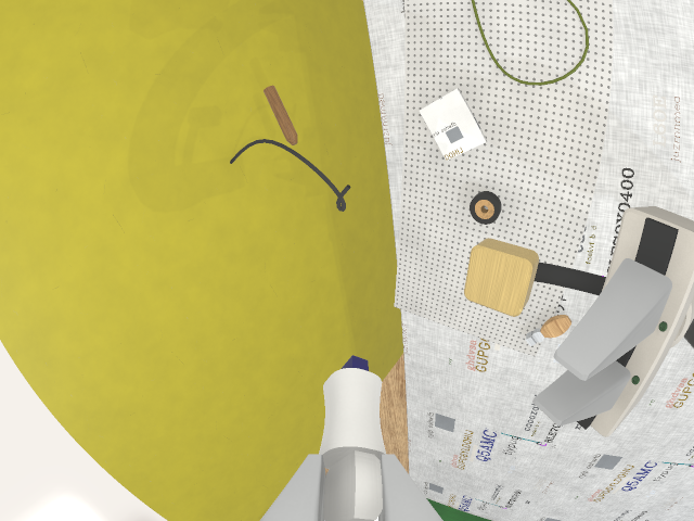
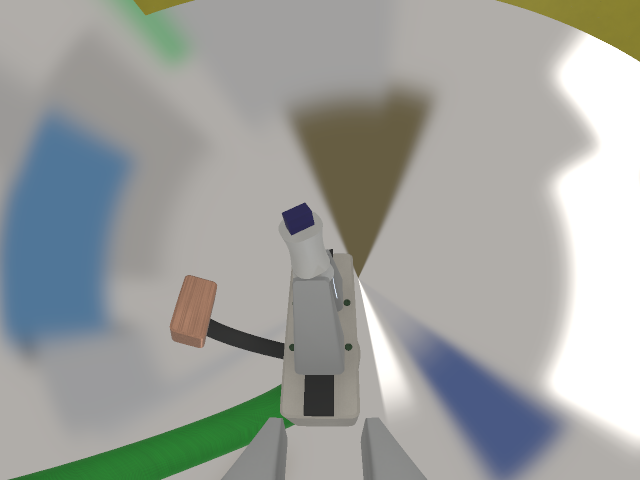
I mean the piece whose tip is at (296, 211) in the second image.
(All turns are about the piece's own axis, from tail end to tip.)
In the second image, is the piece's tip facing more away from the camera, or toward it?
Toward

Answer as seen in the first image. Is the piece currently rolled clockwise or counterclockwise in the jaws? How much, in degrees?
Clockwise, 28 degrees

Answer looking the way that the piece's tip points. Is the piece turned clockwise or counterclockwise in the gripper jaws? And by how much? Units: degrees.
Clockwise, 28 degrees
